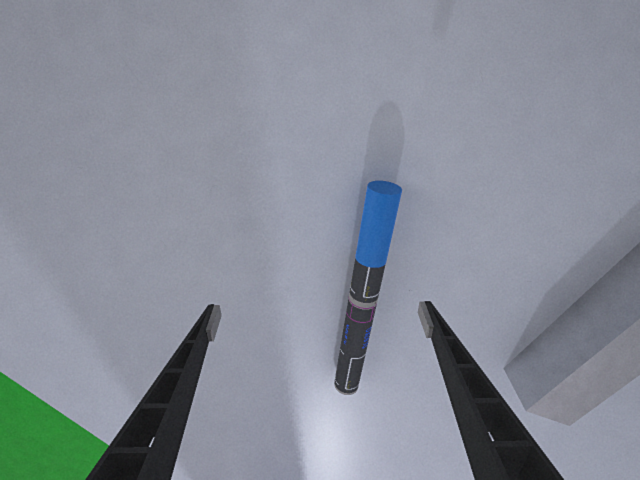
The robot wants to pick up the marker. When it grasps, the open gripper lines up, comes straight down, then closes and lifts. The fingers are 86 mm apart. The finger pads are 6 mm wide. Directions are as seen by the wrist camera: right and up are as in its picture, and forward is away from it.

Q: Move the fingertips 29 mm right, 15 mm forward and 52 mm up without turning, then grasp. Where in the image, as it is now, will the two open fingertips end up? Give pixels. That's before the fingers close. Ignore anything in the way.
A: (291, 194) and (471, 191)

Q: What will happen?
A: It's held firmly, and lifts cleanly.

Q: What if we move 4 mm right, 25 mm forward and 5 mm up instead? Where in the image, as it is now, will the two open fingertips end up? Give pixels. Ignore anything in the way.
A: (242, 290) and (413, 287)

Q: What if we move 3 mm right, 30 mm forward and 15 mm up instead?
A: (242, 269) and (409, 266)

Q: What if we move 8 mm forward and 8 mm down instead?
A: (225, 324) and (413, 321)

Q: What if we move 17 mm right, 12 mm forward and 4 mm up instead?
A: (263, 296) and (447, 294)

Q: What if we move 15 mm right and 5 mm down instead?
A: (255, 321) and (453, 318)
